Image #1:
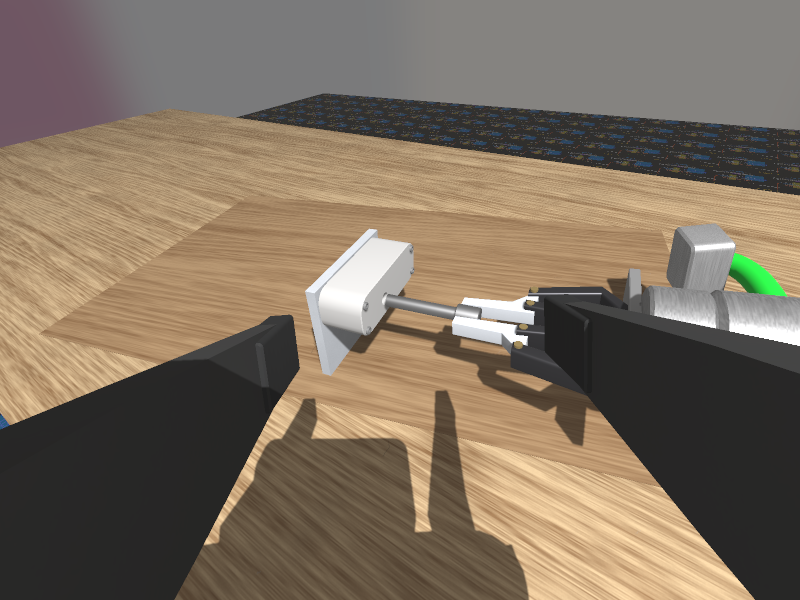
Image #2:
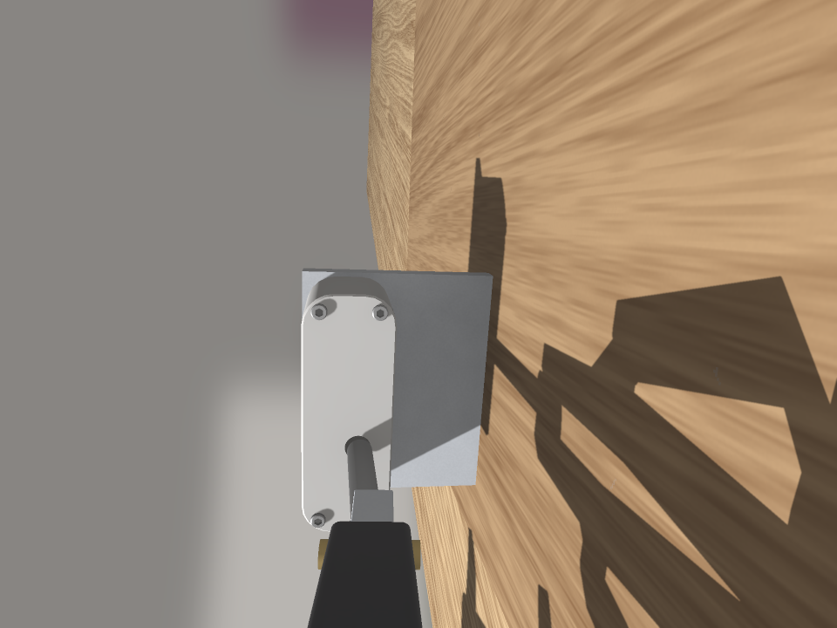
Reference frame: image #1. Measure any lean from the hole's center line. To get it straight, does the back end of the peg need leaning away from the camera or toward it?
Toward the camera
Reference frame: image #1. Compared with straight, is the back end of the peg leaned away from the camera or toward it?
Away from the camera
